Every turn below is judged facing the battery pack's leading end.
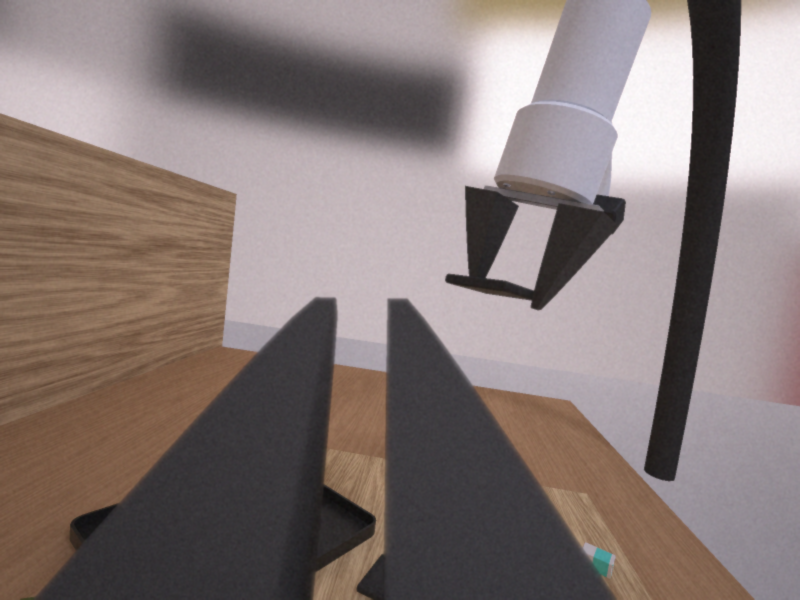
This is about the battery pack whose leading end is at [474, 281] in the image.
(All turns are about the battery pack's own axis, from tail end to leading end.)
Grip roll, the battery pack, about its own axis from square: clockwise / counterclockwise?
counterclockwise
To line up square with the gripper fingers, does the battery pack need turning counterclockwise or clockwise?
clockwise
